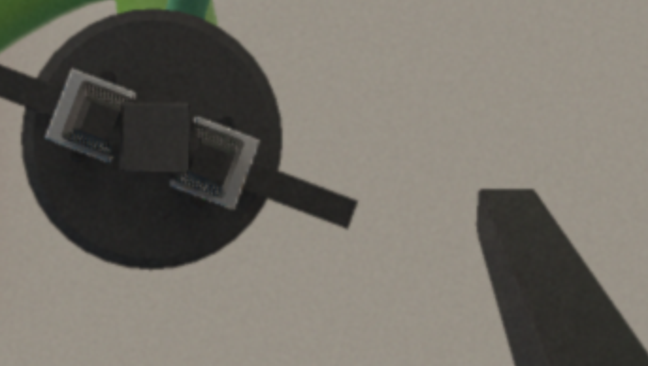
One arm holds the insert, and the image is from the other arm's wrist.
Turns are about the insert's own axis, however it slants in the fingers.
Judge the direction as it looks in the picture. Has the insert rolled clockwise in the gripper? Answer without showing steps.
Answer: no
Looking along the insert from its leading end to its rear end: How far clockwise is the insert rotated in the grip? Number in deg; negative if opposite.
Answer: -20
